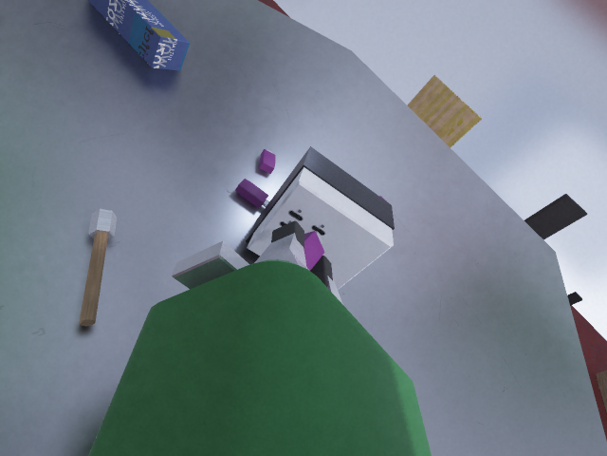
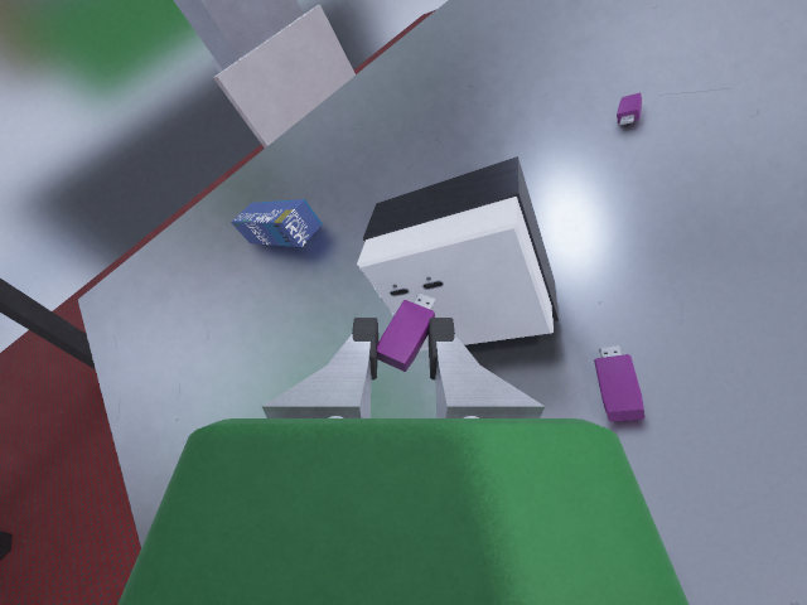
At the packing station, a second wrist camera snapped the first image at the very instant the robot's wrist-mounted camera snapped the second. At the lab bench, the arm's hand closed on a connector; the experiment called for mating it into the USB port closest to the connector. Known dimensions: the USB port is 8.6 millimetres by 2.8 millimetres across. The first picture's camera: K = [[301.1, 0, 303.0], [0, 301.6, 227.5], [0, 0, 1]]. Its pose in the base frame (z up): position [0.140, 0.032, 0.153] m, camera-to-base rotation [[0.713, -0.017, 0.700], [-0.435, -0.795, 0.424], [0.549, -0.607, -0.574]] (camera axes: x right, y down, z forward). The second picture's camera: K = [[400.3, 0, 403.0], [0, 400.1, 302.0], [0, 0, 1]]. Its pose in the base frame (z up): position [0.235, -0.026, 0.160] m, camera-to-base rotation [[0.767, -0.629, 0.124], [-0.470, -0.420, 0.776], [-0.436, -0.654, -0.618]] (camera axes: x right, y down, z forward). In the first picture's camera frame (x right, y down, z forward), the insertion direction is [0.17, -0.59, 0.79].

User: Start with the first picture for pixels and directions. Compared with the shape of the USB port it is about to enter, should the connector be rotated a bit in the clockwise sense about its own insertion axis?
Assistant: No
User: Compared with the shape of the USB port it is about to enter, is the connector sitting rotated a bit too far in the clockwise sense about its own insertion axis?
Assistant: Yes
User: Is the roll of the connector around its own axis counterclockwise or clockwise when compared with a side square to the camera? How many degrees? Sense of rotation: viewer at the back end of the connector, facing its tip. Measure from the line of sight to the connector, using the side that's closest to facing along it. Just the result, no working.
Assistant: 27 degrees clockwise
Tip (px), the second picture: (427,297)
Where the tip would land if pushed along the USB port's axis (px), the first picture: (321,227)
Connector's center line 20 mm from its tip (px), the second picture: (404,336)
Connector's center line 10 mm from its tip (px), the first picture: (311,245)
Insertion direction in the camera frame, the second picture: [0.18, -0.74, 0.65]
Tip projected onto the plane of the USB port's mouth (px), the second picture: (430,280)
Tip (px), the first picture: (319,237)
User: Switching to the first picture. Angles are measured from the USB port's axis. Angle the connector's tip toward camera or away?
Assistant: toward
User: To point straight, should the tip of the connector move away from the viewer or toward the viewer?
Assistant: toward
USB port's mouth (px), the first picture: (318,230)
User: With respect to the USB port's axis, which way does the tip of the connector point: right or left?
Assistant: Right
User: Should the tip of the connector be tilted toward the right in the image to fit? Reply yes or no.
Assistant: no
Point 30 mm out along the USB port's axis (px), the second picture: (422,342)
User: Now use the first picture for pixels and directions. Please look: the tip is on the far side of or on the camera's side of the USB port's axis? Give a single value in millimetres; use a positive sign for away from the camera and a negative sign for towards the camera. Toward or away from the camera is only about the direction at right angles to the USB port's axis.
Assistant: -2.5
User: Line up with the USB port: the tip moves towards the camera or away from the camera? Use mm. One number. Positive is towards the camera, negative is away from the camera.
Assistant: -2.5
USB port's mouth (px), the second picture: (432,285)
